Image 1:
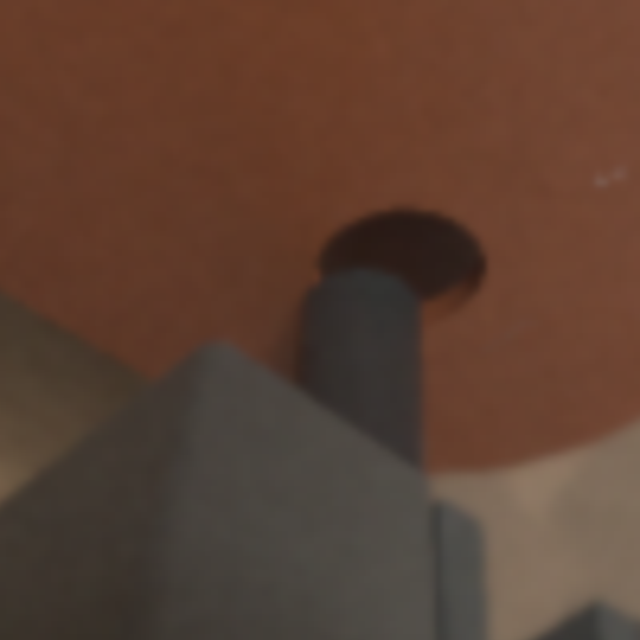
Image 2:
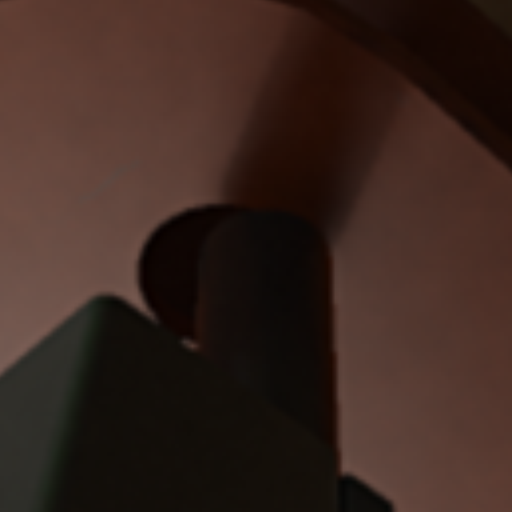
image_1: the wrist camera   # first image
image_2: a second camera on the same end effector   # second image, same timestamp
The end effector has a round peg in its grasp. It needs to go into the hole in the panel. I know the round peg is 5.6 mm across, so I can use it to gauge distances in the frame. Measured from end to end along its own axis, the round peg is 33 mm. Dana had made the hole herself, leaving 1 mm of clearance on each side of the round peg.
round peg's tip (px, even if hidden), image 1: (359, 307)
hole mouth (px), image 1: (399, 271)
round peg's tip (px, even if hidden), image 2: (266, 250)
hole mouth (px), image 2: (224, 278)
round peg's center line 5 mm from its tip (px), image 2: (265, 335)
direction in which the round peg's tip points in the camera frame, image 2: [0.02, -0.46, 0.89]
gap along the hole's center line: 0.4 mm
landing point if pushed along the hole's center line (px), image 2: (266, 245)
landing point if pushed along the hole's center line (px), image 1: (359, 302)
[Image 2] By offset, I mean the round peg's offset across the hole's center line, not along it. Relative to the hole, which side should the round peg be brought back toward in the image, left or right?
Left
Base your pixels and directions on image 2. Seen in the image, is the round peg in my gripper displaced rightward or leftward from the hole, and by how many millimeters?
Rightward, 1.6 mm
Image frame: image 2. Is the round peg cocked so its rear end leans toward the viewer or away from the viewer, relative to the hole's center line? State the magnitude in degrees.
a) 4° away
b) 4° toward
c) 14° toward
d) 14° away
a
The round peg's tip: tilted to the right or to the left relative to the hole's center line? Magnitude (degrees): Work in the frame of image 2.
4° left
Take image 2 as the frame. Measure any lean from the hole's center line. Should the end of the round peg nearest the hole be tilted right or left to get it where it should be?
right
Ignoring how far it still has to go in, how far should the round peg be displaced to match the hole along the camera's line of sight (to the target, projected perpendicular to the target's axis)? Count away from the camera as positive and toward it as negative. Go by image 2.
+2.0 mm
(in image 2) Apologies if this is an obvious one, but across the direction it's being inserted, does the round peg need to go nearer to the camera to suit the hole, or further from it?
further
